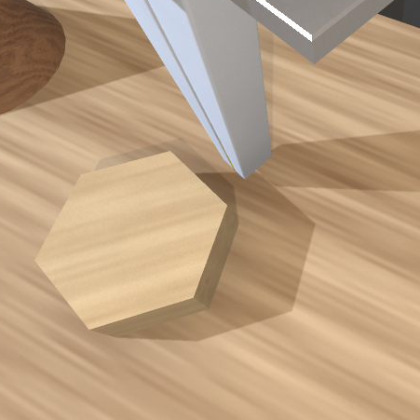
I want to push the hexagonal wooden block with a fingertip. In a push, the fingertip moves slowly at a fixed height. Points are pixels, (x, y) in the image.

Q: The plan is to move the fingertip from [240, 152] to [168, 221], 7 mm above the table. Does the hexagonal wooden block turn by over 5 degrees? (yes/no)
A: no
